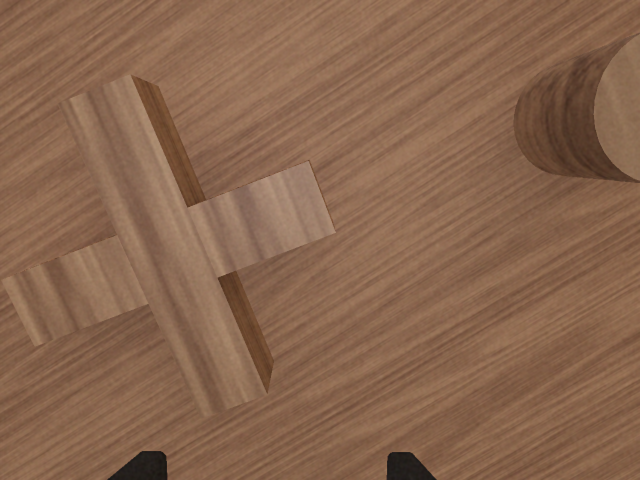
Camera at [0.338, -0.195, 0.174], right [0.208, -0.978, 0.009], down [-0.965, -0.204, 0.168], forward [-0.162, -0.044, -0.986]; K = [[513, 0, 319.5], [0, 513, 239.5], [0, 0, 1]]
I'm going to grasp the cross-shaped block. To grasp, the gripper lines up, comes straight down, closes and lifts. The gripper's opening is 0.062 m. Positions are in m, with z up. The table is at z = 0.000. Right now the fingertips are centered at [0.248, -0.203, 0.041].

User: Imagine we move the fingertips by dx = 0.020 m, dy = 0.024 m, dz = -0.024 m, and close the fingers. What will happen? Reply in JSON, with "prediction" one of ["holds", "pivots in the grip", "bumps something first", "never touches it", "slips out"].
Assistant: {"prediction": "holds"}

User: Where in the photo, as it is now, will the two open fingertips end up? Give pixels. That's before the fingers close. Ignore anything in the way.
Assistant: [125, 358] and [319, 359]

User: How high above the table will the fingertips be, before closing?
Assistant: 0.018 m
